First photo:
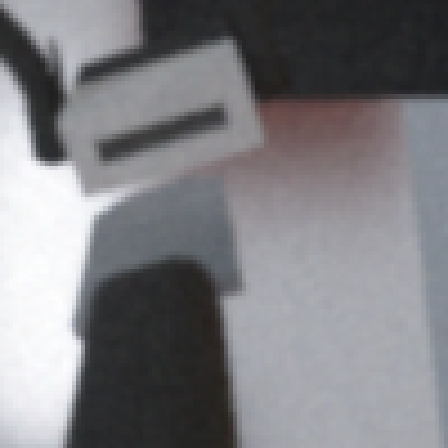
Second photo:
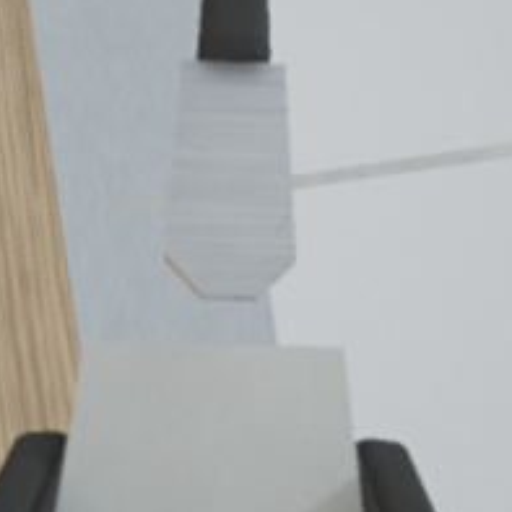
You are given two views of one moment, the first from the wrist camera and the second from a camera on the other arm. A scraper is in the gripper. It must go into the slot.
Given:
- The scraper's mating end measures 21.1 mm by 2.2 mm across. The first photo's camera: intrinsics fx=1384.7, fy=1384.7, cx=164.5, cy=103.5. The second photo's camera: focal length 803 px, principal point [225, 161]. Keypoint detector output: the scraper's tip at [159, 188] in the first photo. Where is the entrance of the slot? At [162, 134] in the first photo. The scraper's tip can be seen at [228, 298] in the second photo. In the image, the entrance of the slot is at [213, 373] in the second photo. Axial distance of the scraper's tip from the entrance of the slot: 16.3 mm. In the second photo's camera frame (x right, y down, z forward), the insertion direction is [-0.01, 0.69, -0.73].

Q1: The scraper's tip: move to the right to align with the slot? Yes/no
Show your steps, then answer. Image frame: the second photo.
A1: Tip at [228, 298], slot at [213, 373]
Gap along the axis ≈ 16.3 mm
Pushed straight in, it lands at [227, 394]
Its miss has a component of 14.3 px to the right
Scale that way ≈ 7.41 px/mm
Offset = 14.3 / 7.41 = 1.9 mm
=> no

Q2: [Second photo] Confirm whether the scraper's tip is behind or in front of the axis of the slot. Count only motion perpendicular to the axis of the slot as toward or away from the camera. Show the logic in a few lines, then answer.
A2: Tip at [228, 298], slot at [213, 373]
Gap along the axis ≈ 16.3 mm
Pushed straight in, it lands at [227, 394]
Its miss has a component of 20.8 px away from the viewer
Scale that way ≈ 3.97 px/mm
Offset = 20.8 / 3.97 = 5.2 mm
=> behind

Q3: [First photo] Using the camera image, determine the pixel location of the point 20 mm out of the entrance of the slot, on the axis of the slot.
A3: [162, 159]

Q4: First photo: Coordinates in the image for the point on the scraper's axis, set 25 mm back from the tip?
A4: [158, 230]

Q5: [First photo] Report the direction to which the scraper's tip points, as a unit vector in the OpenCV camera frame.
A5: [0.00, -0.18, 0.98]

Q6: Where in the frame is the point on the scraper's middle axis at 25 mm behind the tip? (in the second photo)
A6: [231, 182]

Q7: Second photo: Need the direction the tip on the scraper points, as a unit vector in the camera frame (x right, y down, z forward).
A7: [-0.02, 0.69, -0.73]

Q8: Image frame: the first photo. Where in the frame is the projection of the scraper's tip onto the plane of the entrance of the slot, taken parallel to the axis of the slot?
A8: [160, 165]
